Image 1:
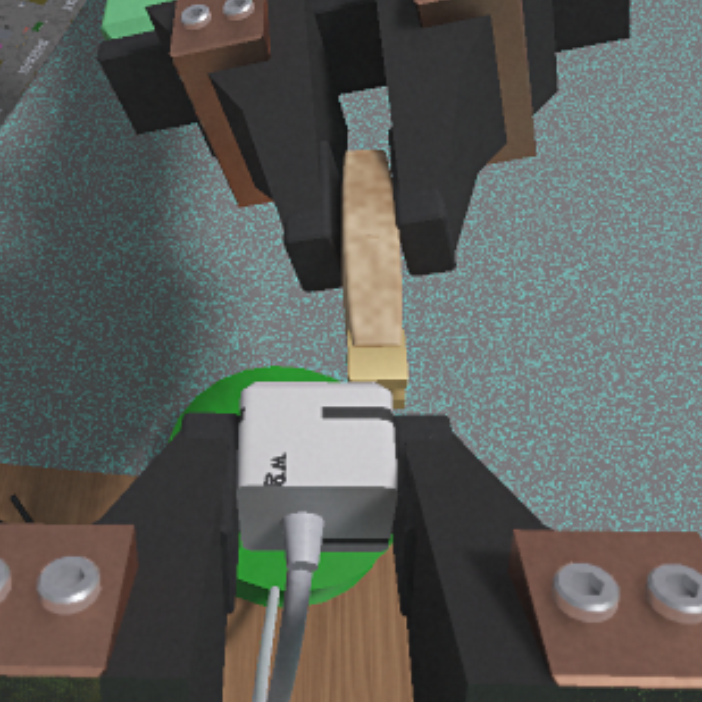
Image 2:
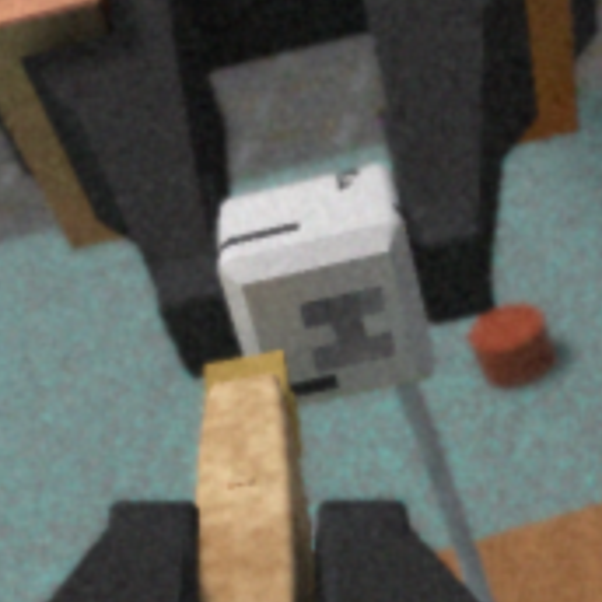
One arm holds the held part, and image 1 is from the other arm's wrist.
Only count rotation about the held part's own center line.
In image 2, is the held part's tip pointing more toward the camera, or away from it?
away
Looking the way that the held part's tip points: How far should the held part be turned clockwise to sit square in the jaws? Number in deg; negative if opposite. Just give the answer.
13
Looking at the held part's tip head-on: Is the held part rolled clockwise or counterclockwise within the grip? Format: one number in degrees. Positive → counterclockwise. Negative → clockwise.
-13
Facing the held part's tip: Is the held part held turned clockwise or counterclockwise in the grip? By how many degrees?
clockwise, 13 degrees
